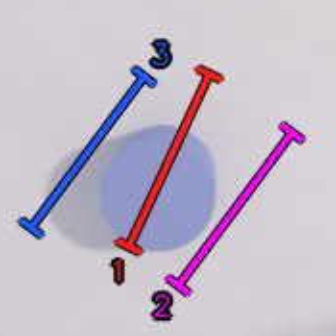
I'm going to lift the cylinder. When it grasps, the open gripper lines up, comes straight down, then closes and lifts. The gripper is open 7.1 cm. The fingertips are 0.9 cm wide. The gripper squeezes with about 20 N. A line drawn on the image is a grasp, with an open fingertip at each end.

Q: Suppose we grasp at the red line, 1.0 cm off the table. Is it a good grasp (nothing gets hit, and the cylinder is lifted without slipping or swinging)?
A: Yes.
